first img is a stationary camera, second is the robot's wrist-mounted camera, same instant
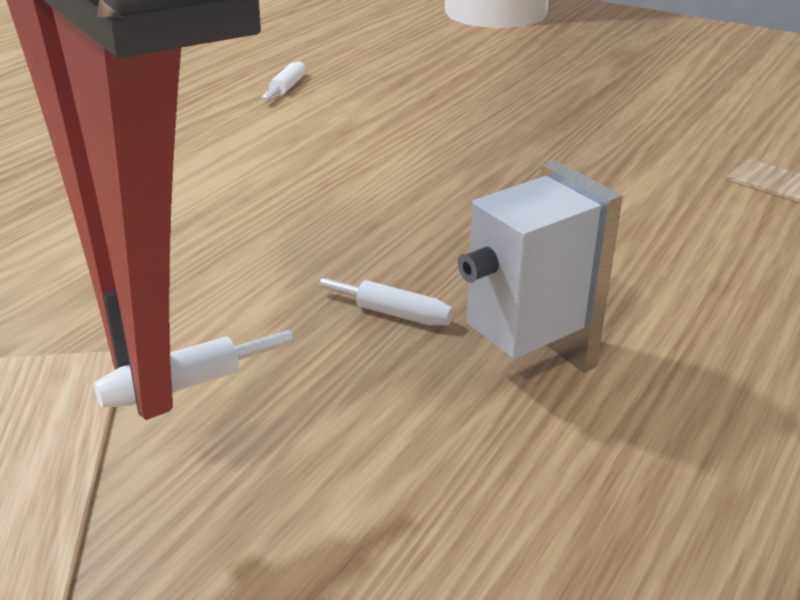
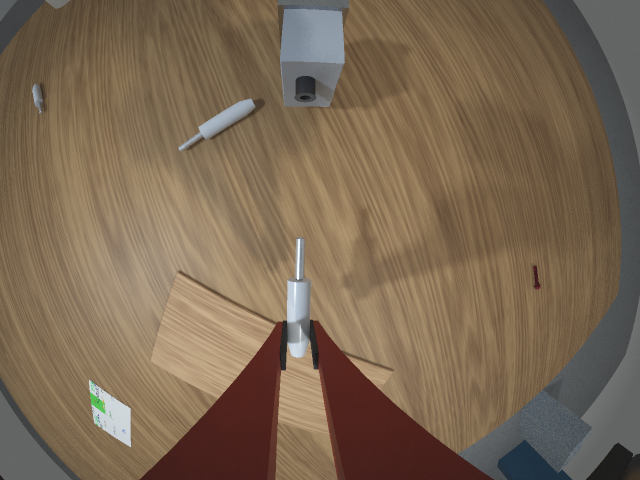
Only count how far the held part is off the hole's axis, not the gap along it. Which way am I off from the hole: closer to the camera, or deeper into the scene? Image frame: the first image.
Deeper into the scene.
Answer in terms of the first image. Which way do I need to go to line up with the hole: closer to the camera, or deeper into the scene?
Closer to the camera.
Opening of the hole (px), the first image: (467, 268)
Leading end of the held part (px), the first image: (291, 336)
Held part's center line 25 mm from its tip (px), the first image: (206, 362)
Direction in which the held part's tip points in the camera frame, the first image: [0.85, -0.25, 0.47]
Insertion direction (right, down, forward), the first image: [0.82, -0.32, 0.47]
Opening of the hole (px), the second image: (305, 97)
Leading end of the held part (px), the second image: (300, 237)
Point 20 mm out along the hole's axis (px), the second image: (304, 140)
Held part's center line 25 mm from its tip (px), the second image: (299, 295)
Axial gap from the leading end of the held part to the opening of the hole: 60.5 mm
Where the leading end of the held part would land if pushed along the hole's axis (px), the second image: (301, 99)
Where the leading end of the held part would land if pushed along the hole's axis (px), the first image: (463, 271)
